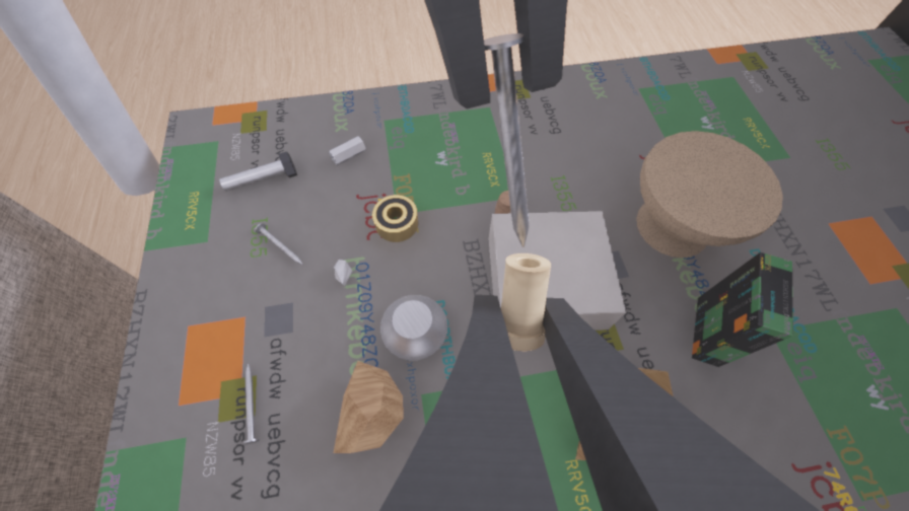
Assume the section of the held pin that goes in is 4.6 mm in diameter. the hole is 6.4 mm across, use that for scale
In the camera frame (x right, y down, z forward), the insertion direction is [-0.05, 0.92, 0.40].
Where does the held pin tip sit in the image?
(523, 246)
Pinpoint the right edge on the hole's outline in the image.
(540, 263)
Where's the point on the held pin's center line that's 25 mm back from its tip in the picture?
(514, 166)
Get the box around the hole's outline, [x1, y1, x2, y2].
[516, 257, 540, 267]
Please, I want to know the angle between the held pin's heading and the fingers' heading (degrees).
0°
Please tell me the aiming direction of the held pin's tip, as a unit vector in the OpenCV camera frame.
[0.18, 0.80, 0.57]
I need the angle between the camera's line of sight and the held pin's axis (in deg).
55°
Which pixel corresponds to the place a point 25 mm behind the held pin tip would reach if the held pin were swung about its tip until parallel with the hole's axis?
(533, 159)
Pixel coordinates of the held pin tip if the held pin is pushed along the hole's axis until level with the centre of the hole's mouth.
(522, 251)
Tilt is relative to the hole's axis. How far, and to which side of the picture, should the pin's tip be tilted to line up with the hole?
11° to the left
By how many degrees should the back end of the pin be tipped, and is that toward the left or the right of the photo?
11°, toward the right.
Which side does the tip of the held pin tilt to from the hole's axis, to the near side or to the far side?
Far side
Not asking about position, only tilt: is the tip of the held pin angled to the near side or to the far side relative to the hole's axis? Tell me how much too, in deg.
Far side, 14°
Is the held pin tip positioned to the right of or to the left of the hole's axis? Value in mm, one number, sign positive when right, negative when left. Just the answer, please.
-1.9
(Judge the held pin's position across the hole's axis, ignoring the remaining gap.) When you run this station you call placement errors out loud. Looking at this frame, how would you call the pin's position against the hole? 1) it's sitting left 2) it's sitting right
1
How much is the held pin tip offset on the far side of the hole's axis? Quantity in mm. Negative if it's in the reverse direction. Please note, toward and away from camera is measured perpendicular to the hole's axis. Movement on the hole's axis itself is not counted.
7.1
